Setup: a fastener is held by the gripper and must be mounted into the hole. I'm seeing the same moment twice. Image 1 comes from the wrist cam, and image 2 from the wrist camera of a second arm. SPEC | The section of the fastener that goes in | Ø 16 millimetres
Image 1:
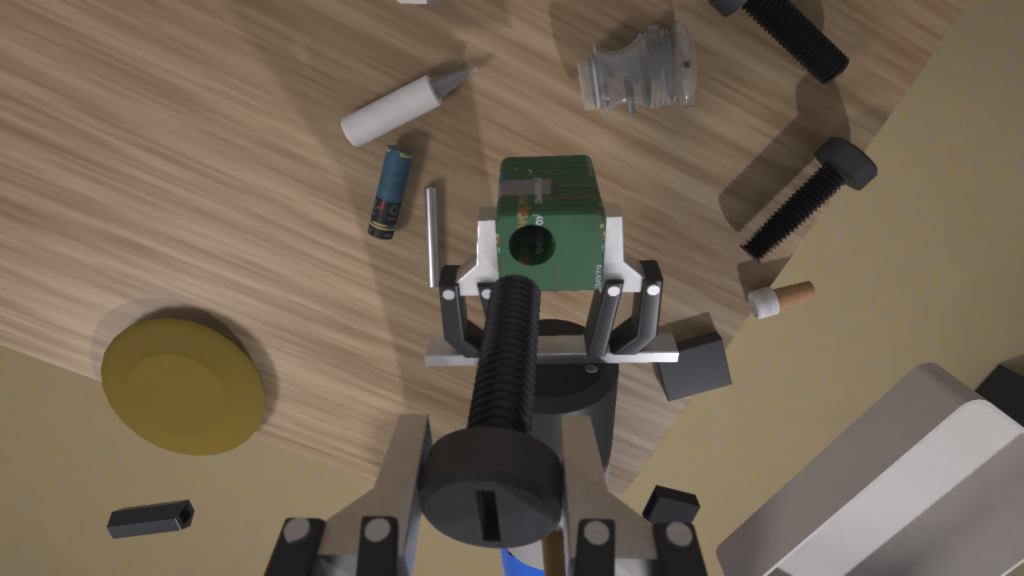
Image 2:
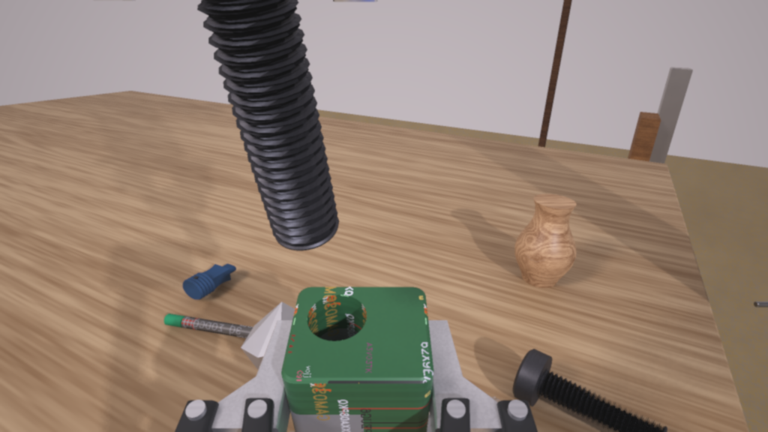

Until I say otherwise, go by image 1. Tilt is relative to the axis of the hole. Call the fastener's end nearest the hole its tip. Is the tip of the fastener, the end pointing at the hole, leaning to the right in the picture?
Yes
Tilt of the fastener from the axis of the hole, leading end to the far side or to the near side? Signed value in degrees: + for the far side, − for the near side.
-5.7
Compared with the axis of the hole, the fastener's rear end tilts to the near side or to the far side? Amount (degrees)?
5.7 deg to the far side
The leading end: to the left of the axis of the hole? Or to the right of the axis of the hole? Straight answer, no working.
left
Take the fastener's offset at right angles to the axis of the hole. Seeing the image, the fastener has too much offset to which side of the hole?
The left
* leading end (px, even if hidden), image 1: (515, 293)
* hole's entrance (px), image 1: (532, 245)
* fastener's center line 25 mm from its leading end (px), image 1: (508, 352)
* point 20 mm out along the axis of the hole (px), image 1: (532, 276)
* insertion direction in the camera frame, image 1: [0.02, -0.56, 0.83]
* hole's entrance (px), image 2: (337, 316)
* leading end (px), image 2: (306, 228)
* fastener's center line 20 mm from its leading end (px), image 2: (289, 159)
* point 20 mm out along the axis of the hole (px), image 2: (331, 263)
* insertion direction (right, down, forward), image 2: [0.00, 0.81, 0.59]
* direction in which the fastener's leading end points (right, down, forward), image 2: [0.07, 0.75, 0.66]
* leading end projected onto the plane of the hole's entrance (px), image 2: (318, 314)
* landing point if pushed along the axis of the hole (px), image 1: (516, 243)
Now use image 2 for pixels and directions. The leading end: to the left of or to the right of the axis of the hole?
left
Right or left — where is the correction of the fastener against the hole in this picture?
Right
